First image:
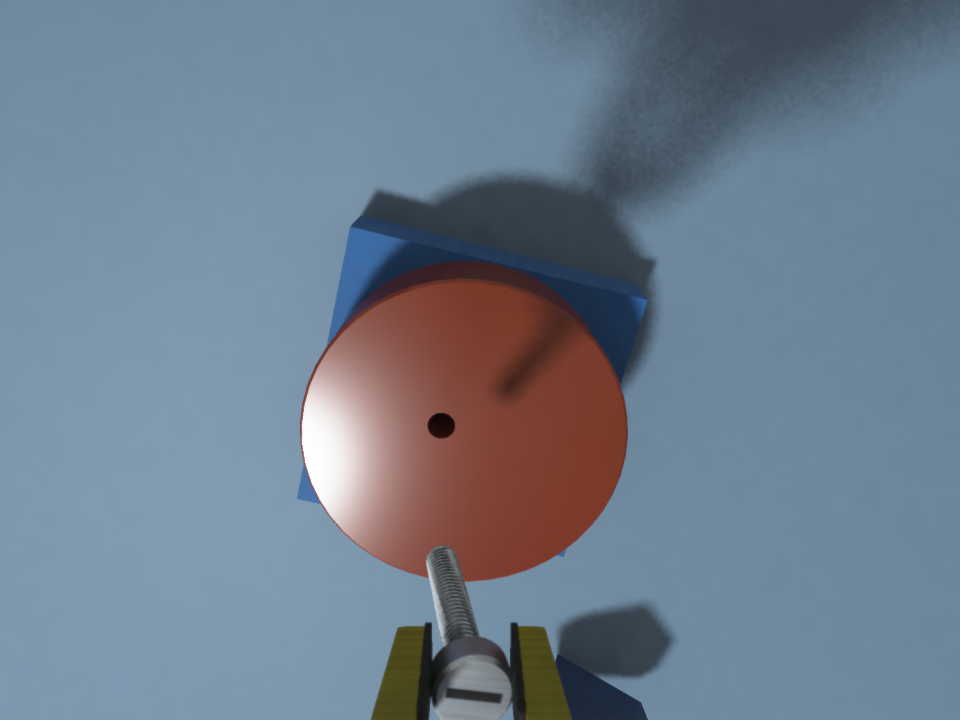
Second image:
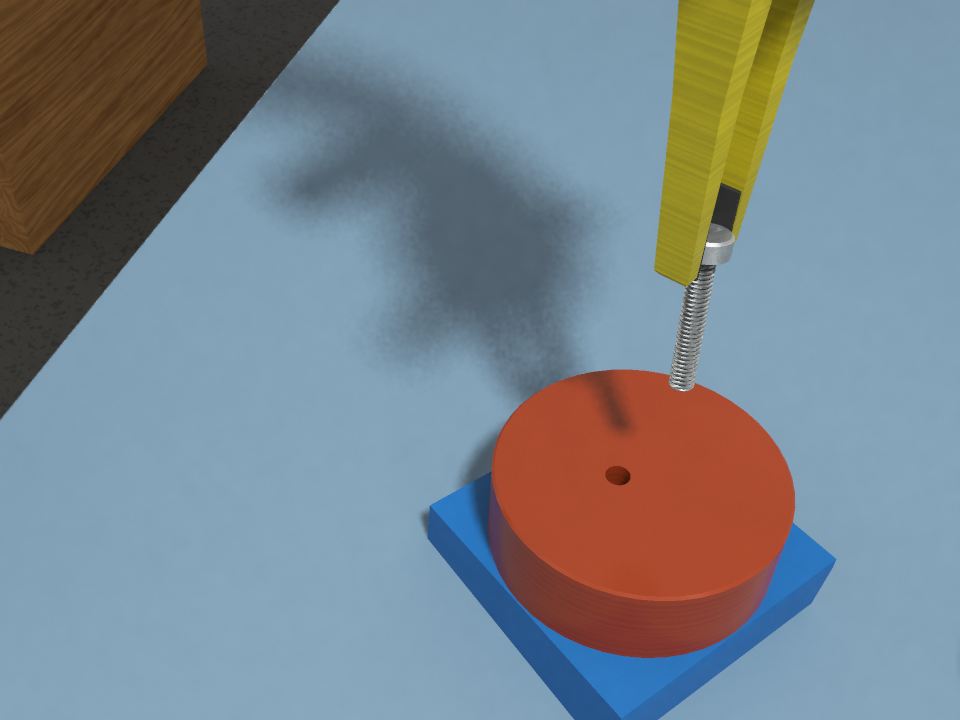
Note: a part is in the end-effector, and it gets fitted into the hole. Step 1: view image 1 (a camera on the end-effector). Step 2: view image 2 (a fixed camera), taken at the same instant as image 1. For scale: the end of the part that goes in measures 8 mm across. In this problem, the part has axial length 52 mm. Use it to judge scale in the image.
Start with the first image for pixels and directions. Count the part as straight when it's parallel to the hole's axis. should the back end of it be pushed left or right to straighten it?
left
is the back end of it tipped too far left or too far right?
right
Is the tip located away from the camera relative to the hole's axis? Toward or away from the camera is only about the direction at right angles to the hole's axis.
yes
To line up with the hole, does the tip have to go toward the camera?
yes
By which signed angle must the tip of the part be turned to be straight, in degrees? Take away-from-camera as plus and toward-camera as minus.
-7°
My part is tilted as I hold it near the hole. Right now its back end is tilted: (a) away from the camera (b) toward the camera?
b
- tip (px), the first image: [441, 559]
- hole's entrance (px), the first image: [441, 425]
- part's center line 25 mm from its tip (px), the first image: [454, 613]
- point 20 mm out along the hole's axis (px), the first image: [438, 452]
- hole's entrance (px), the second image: [617, 475]
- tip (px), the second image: [681, 385]
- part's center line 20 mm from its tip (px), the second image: [691, 329]
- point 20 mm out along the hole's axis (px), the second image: [625, 436]
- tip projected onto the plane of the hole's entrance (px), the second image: [656, 493]
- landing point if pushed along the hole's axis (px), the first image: [447, 467]
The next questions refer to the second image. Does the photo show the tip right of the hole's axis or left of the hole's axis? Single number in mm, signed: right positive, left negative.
14.0
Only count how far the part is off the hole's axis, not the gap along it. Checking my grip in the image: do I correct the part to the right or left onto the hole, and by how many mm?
Left, 14.0 mm
